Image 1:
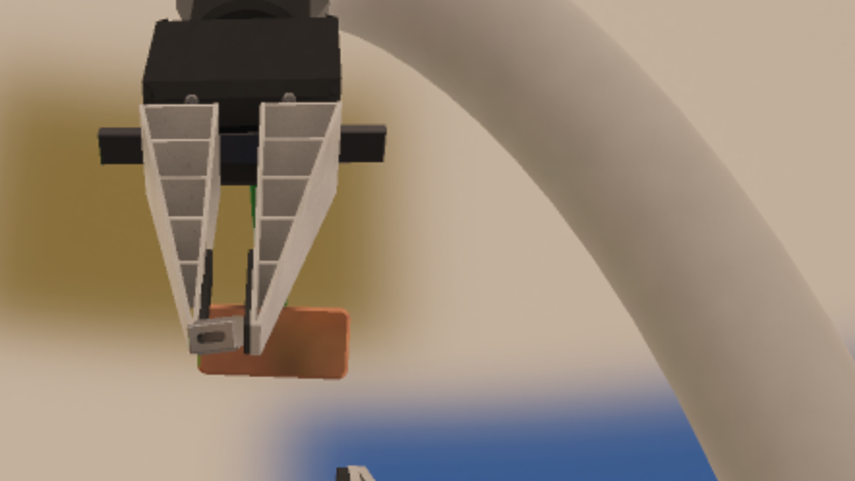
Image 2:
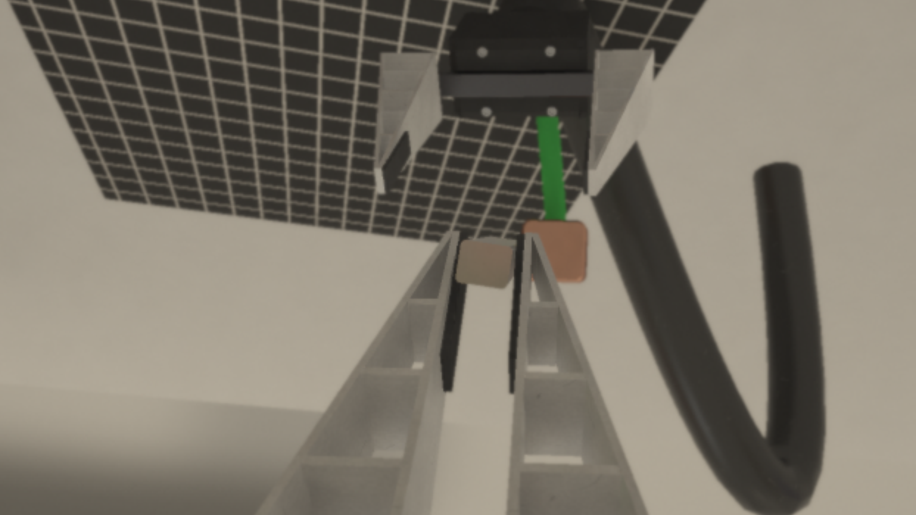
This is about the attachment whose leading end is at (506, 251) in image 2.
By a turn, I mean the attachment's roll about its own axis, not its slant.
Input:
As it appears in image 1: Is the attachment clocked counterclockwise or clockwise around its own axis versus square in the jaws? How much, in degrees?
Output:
7 degrees counterclockwise
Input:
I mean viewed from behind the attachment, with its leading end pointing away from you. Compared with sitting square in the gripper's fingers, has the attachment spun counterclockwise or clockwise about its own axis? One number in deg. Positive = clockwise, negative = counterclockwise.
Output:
+7
